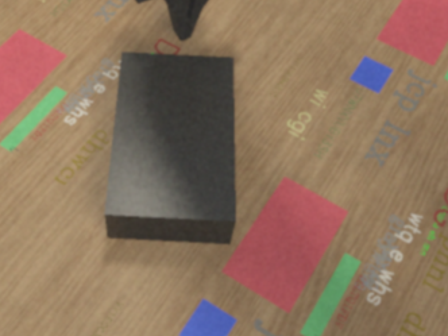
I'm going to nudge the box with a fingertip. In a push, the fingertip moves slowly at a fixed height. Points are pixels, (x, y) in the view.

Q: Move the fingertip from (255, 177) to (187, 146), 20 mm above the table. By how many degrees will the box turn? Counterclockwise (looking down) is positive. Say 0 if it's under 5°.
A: 0
